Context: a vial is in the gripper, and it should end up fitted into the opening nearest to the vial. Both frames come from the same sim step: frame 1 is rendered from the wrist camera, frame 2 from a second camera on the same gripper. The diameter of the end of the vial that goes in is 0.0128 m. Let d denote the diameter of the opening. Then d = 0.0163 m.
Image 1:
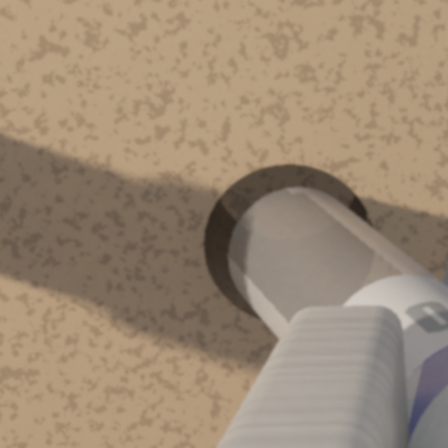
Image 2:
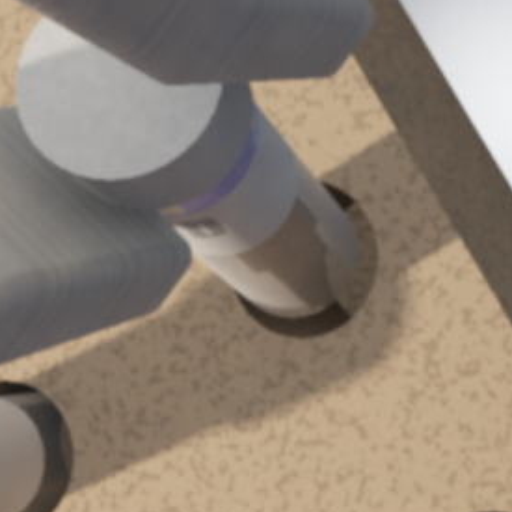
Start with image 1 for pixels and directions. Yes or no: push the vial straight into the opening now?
No. Swing the vial's back end 14.8° left, pivoting on its tip. Then guide it straight in.
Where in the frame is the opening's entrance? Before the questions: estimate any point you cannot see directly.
[290, 245]
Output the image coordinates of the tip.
[292, 250]
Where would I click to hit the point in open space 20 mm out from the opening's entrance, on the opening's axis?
[293, 316]
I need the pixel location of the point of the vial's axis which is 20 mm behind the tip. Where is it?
[356, 312]
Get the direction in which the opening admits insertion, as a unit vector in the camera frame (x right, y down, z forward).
[-0.15, -0.34, 0.93]
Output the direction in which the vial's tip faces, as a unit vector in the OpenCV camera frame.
[-0.40, -0.30, 0.87]
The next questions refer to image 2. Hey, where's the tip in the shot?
[298, 256]
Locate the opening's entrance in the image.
[303, 258]
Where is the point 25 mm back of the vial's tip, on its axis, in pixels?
[241, 199]
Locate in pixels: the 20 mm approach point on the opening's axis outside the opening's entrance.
[223, 257]
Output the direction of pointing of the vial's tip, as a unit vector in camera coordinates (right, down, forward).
[0.05, 0.32, 0.95]
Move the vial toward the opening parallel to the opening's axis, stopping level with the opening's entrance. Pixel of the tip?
[304, 256]
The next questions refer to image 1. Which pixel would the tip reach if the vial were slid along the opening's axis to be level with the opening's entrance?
[292, 245]
